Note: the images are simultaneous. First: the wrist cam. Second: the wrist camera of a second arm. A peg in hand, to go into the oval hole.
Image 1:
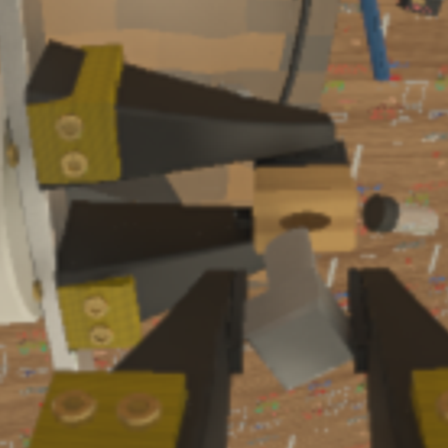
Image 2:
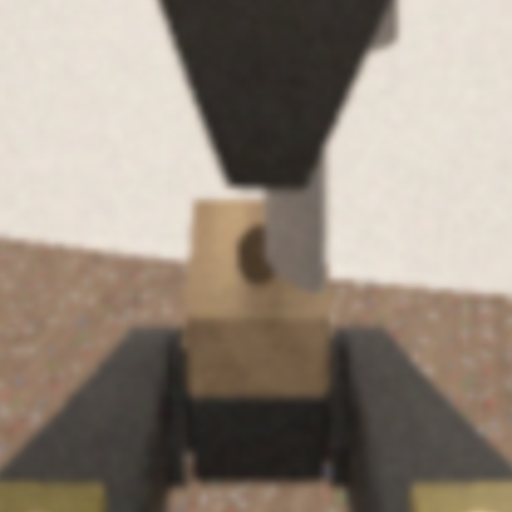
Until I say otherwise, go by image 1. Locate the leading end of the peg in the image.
(286, 242)

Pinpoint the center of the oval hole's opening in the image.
(305, 221)

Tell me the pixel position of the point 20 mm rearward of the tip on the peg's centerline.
(294, 293)

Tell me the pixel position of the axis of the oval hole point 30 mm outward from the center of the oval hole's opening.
(313, 305)

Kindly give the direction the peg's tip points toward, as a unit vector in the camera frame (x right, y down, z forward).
[-0.07, -0.31, 0.95]

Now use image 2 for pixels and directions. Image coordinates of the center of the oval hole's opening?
(258, 254)

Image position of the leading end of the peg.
(296, 267)

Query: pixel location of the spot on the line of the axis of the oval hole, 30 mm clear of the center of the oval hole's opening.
(258, 2)

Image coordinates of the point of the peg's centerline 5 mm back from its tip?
(295, 227)

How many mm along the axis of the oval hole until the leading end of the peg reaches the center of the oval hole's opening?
1 mm

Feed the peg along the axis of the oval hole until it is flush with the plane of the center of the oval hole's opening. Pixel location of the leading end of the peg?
(296, 277)

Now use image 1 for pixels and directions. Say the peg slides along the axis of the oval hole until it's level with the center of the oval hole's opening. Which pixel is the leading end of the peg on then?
(286, 238)

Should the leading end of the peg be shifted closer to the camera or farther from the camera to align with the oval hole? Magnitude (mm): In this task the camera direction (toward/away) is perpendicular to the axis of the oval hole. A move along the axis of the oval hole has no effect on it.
4 mm closer

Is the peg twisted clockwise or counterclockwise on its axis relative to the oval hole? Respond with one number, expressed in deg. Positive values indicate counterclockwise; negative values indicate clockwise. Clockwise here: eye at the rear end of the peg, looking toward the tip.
+29

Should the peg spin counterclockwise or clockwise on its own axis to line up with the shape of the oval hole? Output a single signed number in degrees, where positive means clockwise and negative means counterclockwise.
+29

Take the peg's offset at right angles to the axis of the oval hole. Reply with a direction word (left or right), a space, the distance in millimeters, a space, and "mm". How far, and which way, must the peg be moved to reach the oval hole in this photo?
right 4 mm

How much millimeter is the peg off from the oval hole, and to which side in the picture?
4 mm to the left

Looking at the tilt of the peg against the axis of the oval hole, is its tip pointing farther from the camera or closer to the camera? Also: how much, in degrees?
2° farther

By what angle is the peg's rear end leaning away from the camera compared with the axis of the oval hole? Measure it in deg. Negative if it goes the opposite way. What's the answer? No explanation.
-2

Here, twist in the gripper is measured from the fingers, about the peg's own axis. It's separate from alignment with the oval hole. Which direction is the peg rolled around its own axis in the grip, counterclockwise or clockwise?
Counterclockwise

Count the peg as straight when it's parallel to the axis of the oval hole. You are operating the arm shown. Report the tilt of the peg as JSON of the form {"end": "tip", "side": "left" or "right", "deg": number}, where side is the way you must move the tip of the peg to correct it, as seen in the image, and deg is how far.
{"end": "tip", "side": "right", "deg": 3}

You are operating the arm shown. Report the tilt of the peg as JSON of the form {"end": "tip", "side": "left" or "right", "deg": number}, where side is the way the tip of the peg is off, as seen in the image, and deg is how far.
{"end": "tip", "side": "left", "deg": 3}
